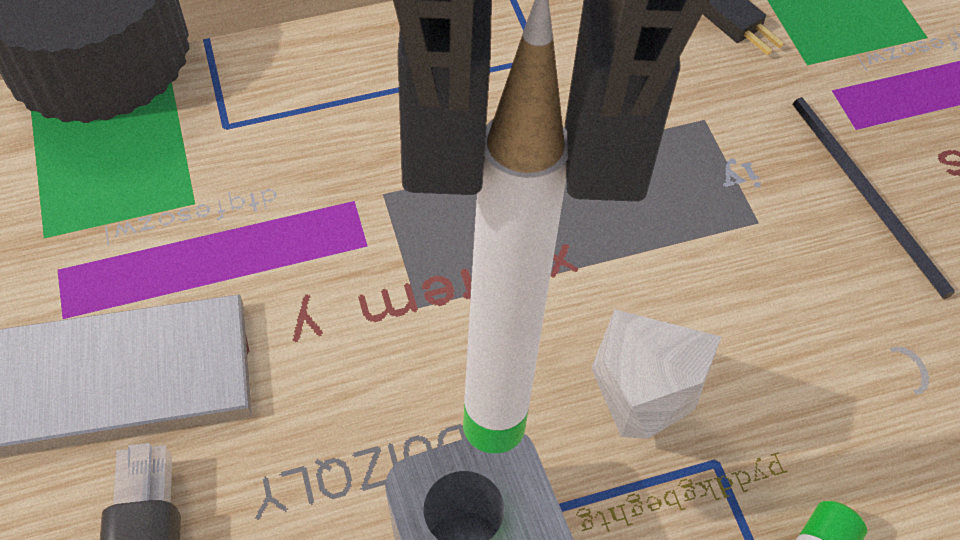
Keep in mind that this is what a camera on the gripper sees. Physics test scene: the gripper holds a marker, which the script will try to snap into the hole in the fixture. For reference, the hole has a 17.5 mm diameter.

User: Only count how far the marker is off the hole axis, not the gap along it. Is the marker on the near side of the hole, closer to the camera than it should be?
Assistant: No

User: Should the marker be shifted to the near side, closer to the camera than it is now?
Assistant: Yes

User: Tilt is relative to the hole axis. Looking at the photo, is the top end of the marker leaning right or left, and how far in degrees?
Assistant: Right, 1.9°

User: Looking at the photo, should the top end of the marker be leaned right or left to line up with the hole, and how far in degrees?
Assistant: Left, 1.9°

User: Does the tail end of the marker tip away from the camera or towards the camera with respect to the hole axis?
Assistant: away

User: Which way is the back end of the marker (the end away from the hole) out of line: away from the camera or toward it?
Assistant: Away from the camera

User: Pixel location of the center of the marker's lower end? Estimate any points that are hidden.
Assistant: (494, 427)

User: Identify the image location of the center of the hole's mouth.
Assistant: (463, 509)

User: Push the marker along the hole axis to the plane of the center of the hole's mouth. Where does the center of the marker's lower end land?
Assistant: (492, 474)

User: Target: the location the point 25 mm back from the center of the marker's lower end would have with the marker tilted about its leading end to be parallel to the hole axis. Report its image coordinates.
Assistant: (496, 370)

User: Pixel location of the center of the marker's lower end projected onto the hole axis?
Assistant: (463, 464)

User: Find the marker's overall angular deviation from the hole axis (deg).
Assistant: 3.5
